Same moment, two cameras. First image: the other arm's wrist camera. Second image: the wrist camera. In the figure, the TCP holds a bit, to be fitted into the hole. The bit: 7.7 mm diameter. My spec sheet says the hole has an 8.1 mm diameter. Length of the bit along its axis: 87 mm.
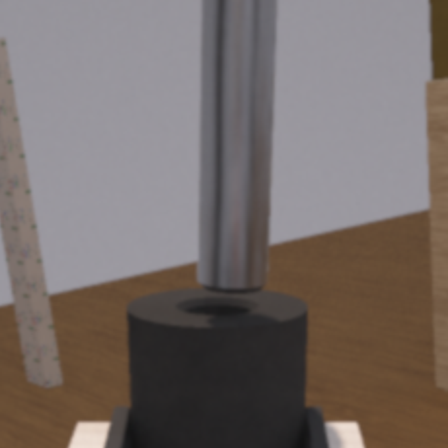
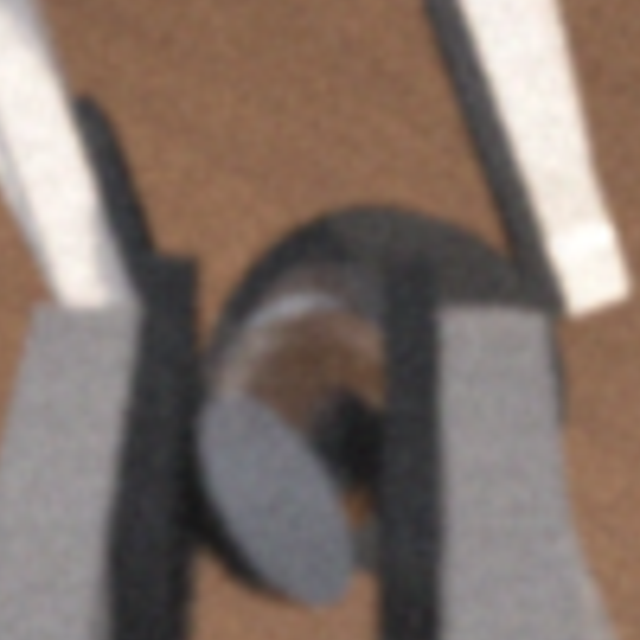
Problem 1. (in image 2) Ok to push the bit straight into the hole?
Not yet. Move the bit 3.2 mm right and 3.6 mm down in the image. Then slide it straight in.
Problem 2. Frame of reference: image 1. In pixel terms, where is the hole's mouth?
[217, 305]
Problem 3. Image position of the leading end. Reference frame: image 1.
[232, 288]
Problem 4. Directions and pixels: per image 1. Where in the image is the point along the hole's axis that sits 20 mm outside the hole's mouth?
[216, 122]
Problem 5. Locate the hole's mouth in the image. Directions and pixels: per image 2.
[382, 392]
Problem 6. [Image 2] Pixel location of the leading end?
[326, 330]
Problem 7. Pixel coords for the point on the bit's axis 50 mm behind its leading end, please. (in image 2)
[304, 403]
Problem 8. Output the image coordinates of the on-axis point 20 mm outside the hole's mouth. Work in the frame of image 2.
[389, 415]
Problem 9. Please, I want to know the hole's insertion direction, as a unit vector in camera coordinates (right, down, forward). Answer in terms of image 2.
[0.03, -0.09, 1.00]
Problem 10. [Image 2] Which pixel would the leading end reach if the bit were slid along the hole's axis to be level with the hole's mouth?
[326, 328]
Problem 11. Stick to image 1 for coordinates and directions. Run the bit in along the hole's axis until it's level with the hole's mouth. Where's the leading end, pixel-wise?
[232, 314]
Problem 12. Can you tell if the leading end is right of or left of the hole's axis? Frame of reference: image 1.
right
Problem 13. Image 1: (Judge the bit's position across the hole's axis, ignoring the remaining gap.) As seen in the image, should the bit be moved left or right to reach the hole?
Left
